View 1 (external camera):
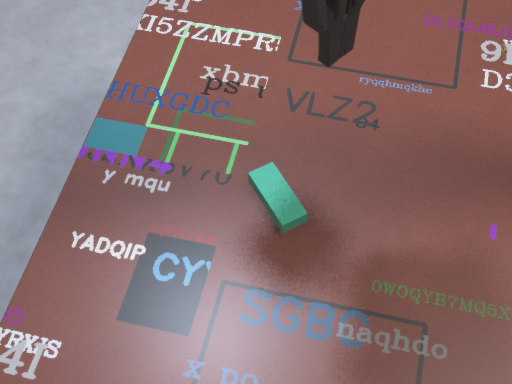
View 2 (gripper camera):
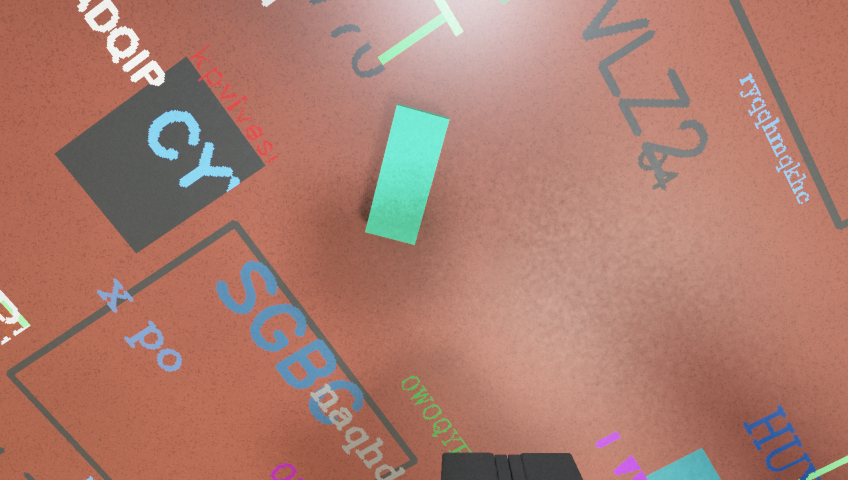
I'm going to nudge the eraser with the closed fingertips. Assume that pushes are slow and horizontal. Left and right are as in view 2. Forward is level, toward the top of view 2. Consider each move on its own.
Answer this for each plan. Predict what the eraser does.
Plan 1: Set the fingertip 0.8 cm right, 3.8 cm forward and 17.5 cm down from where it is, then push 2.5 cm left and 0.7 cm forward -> It slides, and turns counterclockwise by about 35° (seen from above).
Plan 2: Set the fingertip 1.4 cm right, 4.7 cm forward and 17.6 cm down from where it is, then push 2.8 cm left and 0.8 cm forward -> It slides, and turns counterclockwise by about 30° (seen from above).
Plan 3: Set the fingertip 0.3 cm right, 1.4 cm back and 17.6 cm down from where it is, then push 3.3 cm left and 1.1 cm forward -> It slides, and turns clockwise by about 25° (seen from above).
